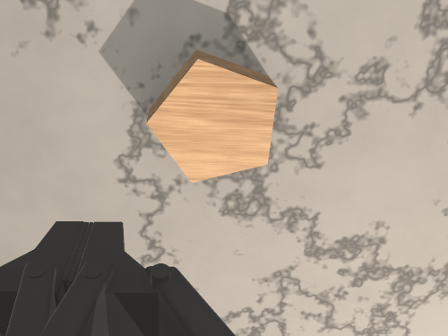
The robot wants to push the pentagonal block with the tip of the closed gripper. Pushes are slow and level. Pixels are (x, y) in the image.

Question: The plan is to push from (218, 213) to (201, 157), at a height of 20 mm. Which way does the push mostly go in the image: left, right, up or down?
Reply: up

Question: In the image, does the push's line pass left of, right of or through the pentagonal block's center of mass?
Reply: Left of it

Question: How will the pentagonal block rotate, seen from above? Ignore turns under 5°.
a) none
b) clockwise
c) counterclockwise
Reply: b
